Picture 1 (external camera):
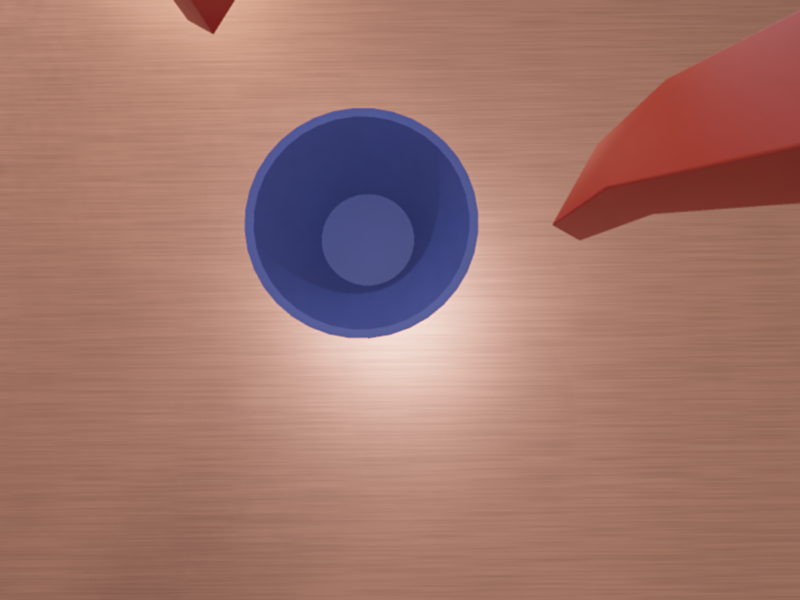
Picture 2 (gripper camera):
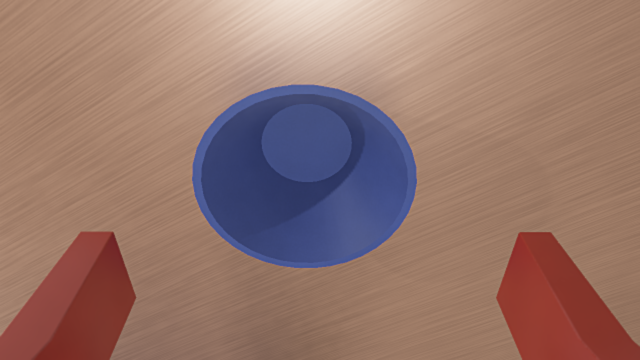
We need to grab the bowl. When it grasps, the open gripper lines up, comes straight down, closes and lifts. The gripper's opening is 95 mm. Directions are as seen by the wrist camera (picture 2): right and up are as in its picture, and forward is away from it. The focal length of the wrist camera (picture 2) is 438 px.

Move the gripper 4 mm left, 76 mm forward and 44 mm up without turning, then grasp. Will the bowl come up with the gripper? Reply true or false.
true

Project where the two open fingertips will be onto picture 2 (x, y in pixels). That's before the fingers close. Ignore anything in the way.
(195, 127) and (419, 127)

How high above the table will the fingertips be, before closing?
17 mm
